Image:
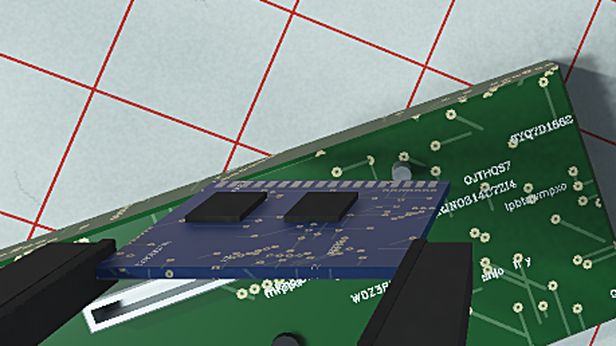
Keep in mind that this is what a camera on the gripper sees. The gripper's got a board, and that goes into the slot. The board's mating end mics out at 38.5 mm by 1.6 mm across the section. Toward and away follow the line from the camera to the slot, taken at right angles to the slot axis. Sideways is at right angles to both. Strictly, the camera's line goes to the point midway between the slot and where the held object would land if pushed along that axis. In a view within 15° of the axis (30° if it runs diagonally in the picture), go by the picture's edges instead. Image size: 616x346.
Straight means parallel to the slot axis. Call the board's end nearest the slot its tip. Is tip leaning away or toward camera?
toward
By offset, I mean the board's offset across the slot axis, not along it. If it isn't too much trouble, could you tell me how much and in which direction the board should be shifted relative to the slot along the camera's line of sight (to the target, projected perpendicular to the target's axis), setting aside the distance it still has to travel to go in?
26 mm away from the camera
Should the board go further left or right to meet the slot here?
left
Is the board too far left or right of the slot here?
right
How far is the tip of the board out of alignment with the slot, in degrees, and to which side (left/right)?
9 degrees, right
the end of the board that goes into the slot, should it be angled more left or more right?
left
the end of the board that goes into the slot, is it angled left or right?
right
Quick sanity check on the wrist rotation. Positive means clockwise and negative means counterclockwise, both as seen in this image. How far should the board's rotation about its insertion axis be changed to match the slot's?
-18°
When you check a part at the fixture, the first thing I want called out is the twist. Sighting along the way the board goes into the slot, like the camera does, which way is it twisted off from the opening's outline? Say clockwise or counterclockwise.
clockwise
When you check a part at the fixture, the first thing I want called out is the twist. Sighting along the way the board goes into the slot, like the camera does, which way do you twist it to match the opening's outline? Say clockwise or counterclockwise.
counterclockwise
